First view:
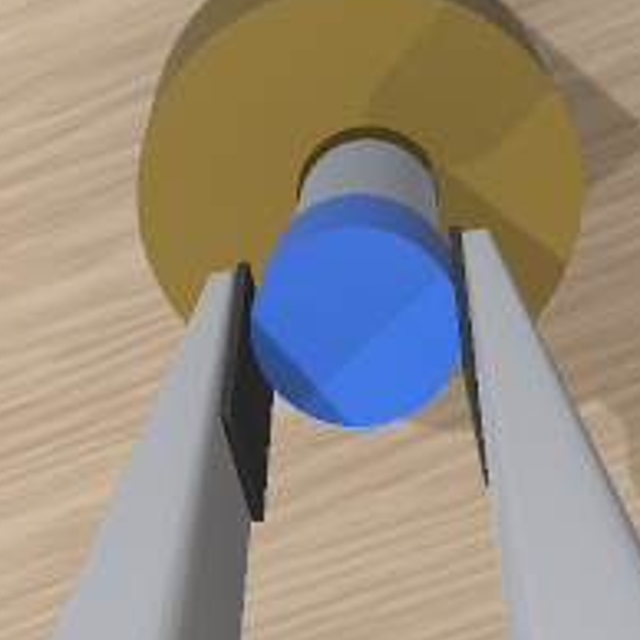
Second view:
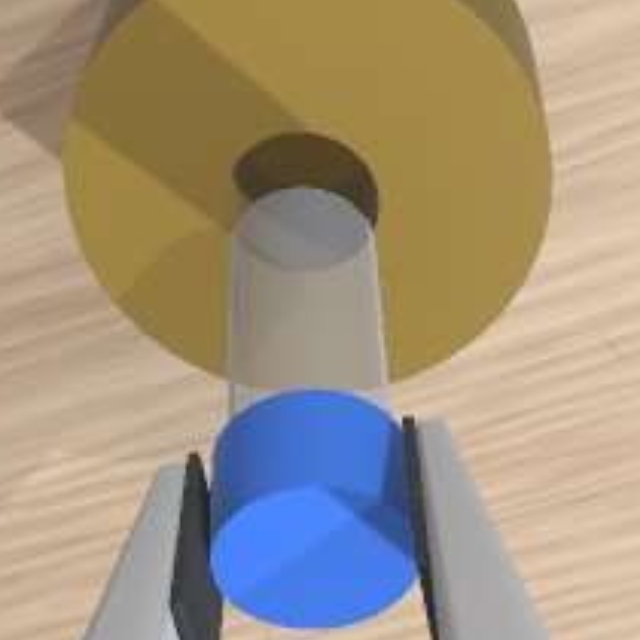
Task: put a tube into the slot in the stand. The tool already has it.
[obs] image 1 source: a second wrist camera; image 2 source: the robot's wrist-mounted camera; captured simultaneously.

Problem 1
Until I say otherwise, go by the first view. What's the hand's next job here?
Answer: Swing the tube's back end 3° right and 8° away from the camera, pivoting on its tip. Move the tube 1.5 mm away from the camera. Then slide it straight in.
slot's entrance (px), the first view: [368, 193]
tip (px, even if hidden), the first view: [368, 204]
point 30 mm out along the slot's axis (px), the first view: [379, 282]
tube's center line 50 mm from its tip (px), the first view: [357, 319]
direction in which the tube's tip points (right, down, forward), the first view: [-0.02, -0.32, 0.95]
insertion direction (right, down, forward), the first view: [-0.09, -0.44, 0.89]
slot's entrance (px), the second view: [302, 204]
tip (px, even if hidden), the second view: [302, 243]
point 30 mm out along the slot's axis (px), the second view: [291, 329]
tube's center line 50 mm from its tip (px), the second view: [315, 537]
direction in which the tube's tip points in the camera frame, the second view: [-0.07, -0.72, 0.69]
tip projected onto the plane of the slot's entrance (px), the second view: [304, 214]
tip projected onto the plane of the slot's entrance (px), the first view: [366, 183]
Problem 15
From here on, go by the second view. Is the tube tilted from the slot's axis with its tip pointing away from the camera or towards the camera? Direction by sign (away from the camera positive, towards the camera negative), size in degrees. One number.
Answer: -7
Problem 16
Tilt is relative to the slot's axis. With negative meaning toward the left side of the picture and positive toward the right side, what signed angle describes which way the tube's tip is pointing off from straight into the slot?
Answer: -4°
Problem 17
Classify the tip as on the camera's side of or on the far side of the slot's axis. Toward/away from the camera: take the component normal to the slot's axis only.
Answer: far side
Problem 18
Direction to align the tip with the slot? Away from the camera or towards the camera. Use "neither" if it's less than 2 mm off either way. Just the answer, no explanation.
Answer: neither
